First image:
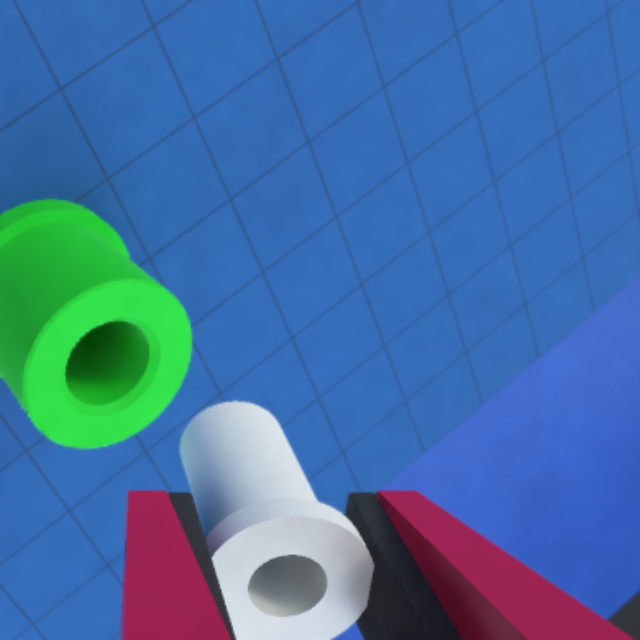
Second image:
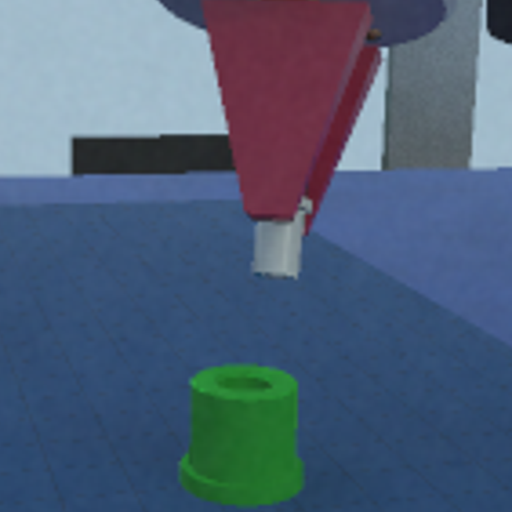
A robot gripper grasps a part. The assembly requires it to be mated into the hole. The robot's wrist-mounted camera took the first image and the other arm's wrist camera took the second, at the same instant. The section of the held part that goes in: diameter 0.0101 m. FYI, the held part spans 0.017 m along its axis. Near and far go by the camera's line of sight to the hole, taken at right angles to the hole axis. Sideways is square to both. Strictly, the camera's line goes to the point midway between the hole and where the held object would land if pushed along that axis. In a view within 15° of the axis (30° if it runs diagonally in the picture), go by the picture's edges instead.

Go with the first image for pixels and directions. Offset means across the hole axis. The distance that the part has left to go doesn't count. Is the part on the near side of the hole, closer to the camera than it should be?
Yes
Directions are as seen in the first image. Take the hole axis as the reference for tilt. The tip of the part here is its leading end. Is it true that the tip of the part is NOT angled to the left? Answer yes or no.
yes
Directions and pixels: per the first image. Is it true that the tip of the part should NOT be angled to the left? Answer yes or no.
no
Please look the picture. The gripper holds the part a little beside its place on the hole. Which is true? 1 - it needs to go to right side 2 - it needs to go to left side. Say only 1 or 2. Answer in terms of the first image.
2
